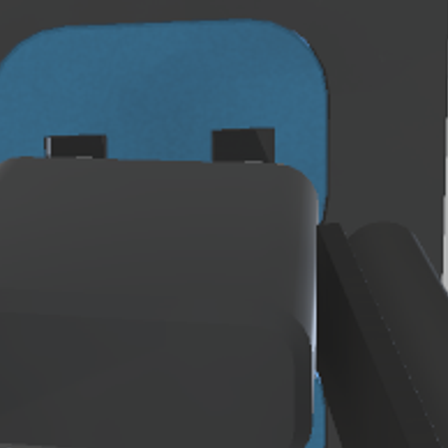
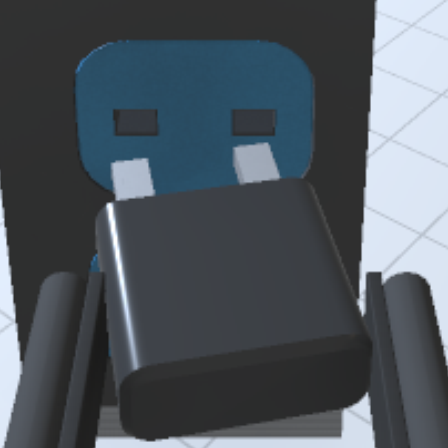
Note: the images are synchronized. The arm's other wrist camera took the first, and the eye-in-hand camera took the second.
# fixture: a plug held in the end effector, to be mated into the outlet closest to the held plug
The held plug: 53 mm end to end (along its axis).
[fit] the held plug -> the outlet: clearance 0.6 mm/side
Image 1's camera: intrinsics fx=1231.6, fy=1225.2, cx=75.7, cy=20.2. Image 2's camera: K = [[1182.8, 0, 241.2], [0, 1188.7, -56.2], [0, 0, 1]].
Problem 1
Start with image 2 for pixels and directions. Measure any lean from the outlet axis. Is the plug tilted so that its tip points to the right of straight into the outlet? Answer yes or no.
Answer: no
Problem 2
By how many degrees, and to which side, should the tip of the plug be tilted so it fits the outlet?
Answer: 12° to the right
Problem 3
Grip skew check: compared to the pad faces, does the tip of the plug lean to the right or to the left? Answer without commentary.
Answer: Left
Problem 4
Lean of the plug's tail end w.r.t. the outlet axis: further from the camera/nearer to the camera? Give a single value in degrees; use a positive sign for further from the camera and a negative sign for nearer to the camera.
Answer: 1
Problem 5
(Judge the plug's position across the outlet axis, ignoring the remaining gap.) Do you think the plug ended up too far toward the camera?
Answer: No
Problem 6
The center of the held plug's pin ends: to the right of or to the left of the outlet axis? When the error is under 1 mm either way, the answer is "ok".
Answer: ok
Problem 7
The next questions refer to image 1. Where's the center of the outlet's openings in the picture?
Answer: (159, 153)
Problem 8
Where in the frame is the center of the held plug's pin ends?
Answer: (168, 174)
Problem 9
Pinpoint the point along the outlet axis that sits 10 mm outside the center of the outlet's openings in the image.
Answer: (164, 180)
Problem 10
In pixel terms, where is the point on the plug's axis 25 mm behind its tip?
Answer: (136, 252)
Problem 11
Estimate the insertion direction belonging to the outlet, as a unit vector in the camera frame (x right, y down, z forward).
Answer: [0.00, -0.23, 0.97]
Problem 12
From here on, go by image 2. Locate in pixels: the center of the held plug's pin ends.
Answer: (190, 159)
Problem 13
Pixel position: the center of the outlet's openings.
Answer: (194, 122)
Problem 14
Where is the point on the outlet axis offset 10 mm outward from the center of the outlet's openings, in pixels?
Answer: (192, 155)
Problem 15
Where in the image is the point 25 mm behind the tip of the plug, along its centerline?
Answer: (215, 257)
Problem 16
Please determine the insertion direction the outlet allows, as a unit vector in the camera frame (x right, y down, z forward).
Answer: [0.00, -0.46, 0.89]
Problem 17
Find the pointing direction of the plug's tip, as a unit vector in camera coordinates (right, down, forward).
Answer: [-0.20, -0.47, 0.86]
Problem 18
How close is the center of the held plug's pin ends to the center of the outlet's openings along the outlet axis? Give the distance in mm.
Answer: 10 mm
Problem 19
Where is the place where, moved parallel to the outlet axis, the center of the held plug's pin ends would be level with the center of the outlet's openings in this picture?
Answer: (192, 126)
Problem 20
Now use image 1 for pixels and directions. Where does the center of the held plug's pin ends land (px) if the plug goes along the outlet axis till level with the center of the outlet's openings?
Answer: (162, 146)
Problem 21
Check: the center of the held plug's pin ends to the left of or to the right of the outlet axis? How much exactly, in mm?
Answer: 1 mm right
